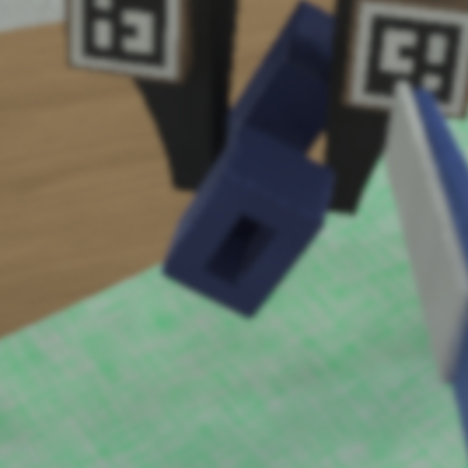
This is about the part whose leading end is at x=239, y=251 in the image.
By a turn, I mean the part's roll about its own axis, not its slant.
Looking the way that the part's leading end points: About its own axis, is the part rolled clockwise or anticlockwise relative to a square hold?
Anticlockwise
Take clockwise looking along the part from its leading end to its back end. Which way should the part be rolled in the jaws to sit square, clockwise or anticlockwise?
Anticlockwise
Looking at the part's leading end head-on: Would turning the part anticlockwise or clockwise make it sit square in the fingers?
Anticlockwise
